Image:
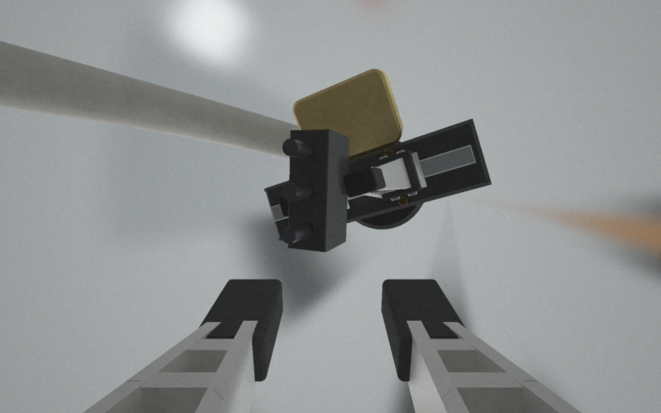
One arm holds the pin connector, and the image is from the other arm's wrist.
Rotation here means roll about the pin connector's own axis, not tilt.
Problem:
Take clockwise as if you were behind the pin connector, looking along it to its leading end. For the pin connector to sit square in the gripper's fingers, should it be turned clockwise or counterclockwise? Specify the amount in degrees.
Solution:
Clockwise, 19°

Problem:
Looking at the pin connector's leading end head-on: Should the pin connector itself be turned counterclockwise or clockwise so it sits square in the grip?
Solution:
Counterclockwise

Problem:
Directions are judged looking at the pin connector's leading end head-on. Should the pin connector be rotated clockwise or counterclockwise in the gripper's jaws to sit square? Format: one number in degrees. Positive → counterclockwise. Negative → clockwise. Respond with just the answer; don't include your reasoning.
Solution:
+19
